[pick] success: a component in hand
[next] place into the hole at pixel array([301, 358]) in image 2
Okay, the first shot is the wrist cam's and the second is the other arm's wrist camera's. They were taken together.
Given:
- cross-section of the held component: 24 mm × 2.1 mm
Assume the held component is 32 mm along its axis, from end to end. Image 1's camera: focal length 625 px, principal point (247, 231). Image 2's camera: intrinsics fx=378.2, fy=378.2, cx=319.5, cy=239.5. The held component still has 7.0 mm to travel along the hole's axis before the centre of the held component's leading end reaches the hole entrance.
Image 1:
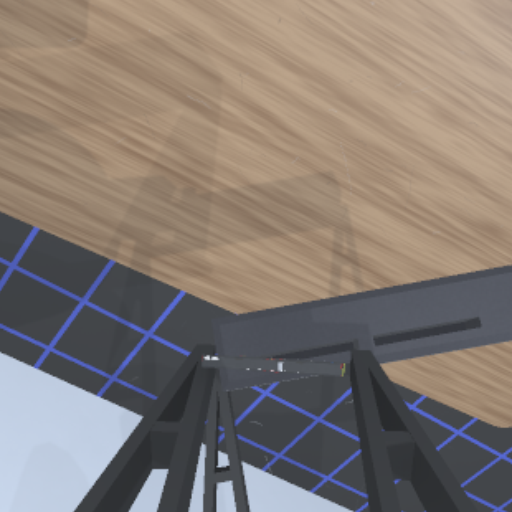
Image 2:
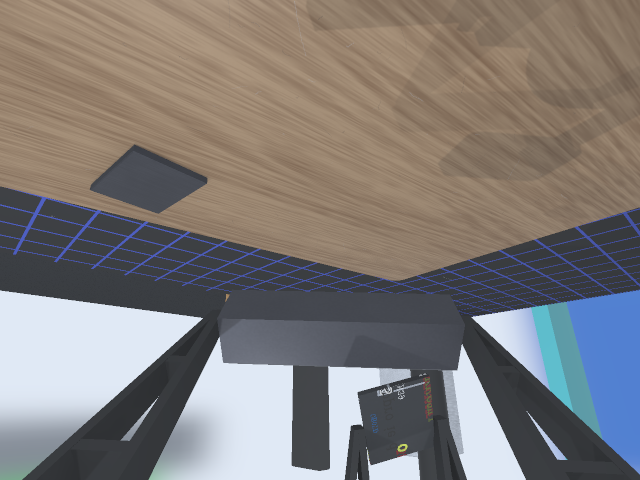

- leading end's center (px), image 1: (299, 364)
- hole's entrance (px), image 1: (427, 331)
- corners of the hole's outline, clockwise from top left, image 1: (372, 335), (479, 316), (481, 327), (375, 346)
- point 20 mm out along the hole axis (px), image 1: (447, 323)
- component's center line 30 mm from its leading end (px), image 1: (272, 365)
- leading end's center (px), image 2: (393, 384)
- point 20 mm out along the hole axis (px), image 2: (303, 404)
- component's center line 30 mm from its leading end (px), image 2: (401, 449)
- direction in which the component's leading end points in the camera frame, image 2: [-0.17, -0.91, -0.37]
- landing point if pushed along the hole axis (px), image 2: (395, 367)
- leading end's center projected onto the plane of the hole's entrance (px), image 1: (299, 365)
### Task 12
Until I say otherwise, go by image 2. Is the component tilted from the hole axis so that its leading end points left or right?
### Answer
left
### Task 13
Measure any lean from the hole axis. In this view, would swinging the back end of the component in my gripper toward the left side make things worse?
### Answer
No
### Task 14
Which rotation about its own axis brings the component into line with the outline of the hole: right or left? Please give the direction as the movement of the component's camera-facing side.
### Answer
left
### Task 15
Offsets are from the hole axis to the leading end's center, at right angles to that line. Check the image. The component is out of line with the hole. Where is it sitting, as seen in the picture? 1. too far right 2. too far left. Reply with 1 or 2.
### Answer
1
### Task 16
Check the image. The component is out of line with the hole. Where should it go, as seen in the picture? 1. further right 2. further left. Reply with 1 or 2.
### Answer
2
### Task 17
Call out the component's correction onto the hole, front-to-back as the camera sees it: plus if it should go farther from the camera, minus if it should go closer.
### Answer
+2 mm
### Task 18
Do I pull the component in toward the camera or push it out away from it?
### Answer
Push it out away from the camera, 2 mm.
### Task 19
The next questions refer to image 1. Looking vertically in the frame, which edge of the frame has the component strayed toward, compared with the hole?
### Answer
The bottom edge
